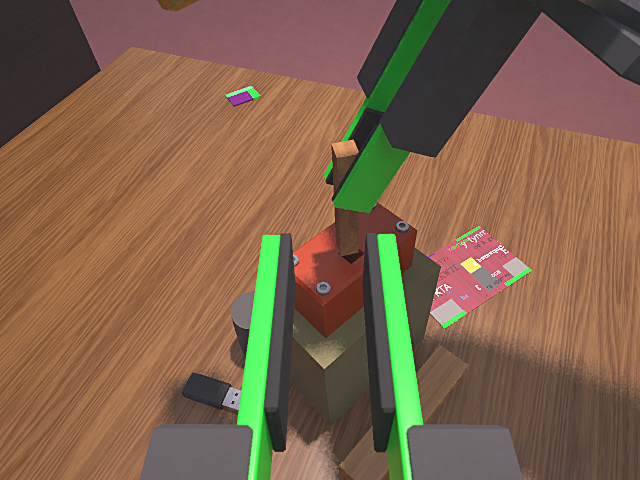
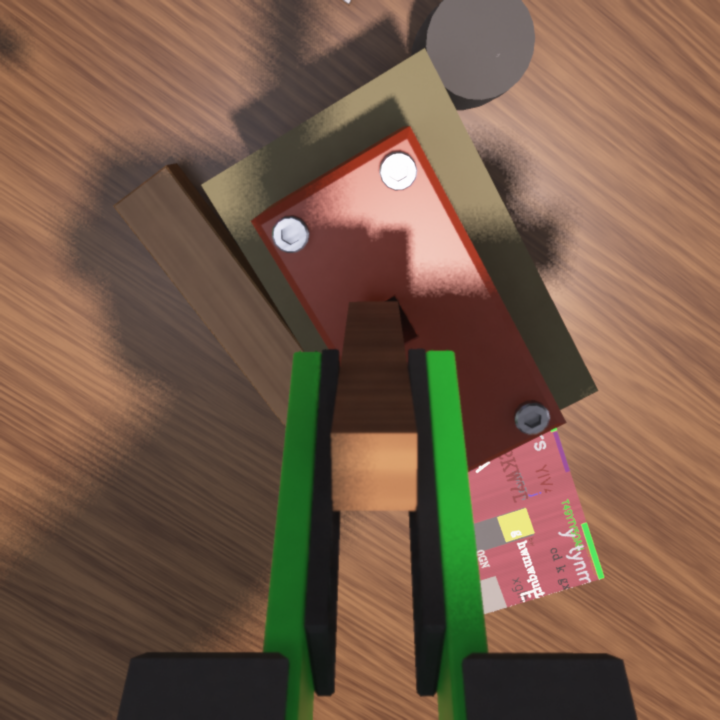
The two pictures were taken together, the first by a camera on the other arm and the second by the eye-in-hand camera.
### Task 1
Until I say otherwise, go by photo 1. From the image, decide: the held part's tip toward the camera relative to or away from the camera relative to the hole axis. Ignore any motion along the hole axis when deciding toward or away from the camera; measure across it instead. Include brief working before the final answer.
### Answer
Photo 1: tip at [347, 247], hole at [351, 253]
Photo 2: tip at [373, 325], hole at [385, 327]
Let g be the gap along the axis, d the offset away from photo 1's camera, and s the offset to the right in photo 1
s ≈ -1.9 mm
In photo 1 it looks 2.6 mm out along the axis: 0.62 g + 0.79 d + 0.01 s = 2.6
In photo 2 it looks -2.0 mm across the axis (right is positive): 0.95 d - 0.31 s = -2.0
Solving: g = 7.7 mm, d = -2.7 mm
Answer: toward
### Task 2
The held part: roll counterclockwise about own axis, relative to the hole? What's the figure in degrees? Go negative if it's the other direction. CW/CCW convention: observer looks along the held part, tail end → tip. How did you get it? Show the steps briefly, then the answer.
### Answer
Across its tip, its midline runs from [338, 249] to [355, 245]
Matched to the hole, that would run from [340, 252] to [353, 242]
So it's rolled about 29° clockwise
Answer: -29
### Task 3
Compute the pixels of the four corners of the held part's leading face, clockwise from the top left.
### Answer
[335, 242], [353, 238], [358, 252], [340, 256]
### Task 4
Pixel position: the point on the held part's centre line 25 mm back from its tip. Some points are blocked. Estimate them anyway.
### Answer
[346, 210]
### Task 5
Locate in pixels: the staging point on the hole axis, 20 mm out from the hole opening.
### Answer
[351, 225]
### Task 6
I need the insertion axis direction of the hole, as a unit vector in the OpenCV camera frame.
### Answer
[0.06, 0.64, 0.77]
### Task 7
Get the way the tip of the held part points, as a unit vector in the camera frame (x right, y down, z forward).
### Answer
[0.06, 0.64, 0.77]
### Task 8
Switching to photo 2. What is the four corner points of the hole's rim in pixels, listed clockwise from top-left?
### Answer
[352, 319], [394, 295], [417, 336], [376, 359]
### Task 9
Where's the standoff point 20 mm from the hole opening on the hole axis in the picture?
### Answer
[387, 360]
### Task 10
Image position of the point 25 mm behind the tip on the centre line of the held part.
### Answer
[373, 369]
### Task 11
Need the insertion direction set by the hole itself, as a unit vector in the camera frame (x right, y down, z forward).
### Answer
[0.02, -0.30, 0.95]
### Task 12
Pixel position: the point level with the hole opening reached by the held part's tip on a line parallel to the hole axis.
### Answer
[373, 314]
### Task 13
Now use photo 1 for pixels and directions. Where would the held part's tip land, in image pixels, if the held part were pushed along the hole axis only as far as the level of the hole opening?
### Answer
[347, 257]
